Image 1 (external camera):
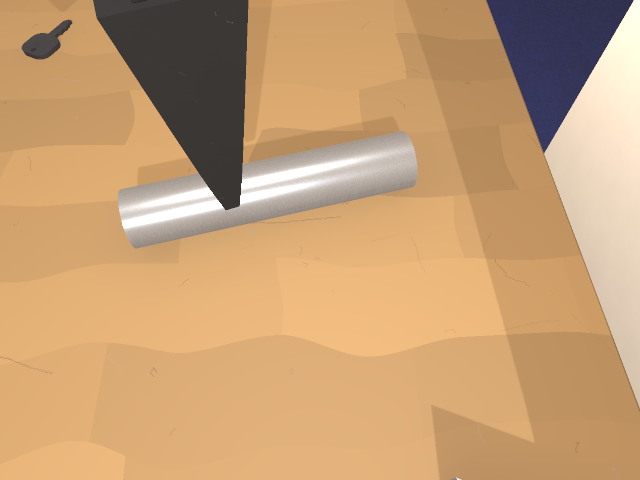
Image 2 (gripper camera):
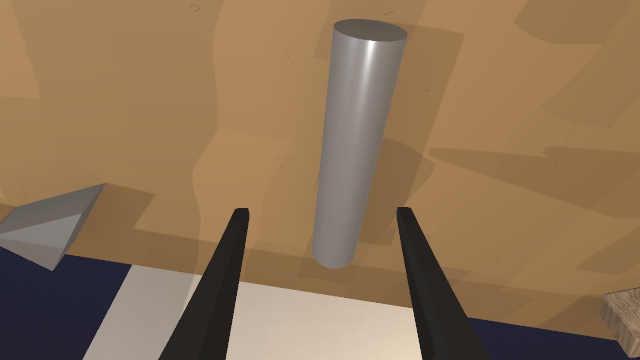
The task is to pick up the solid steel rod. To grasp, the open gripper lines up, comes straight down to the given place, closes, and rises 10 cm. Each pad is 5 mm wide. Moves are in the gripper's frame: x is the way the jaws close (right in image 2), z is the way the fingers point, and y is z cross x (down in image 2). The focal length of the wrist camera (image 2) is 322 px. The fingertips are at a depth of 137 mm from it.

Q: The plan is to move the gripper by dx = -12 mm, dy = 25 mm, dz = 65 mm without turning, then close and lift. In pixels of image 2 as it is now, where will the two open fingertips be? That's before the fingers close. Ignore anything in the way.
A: (253, 164) and (353, 163)

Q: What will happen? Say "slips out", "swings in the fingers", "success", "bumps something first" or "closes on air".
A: bumps something first
